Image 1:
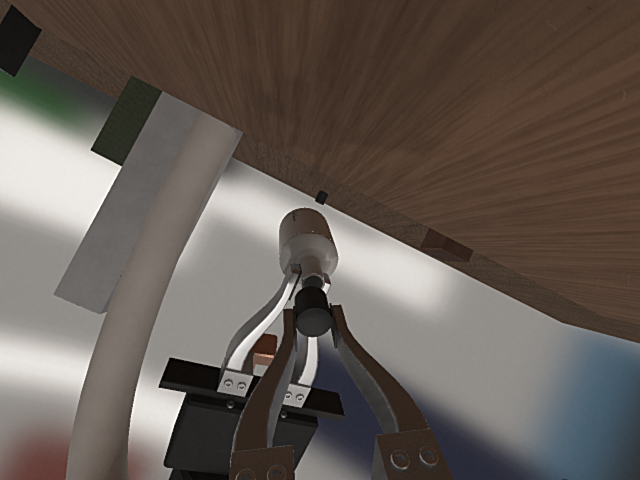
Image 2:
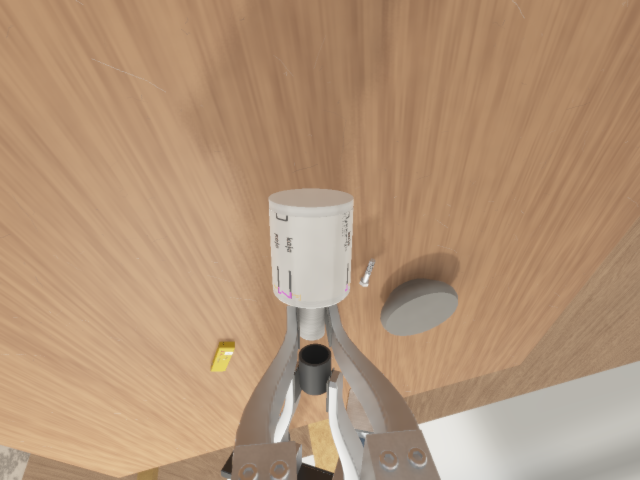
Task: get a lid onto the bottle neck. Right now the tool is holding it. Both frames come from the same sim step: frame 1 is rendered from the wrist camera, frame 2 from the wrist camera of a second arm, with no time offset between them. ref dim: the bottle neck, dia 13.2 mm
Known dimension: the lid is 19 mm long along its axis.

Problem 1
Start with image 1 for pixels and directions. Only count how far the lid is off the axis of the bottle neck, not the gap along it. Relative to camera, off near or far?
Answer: Far
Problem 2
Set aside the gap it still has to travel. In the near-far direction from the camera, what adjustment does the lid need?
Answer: Move it nearer the camera.
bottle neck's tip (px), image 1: [313, 284]
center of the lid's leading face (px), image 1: [310, 299]
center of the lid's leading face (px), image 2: [315, 354]
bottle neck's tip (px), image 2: [311, 332]
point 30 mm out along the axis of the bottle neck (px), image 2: [311, 379]
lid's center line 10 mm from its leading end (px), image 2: [315, 369]
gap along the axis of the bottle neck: 1.12 cm
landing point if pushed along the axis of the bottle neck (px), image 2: [315, 335]
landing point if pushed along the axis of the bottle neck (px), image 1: [308, 287]
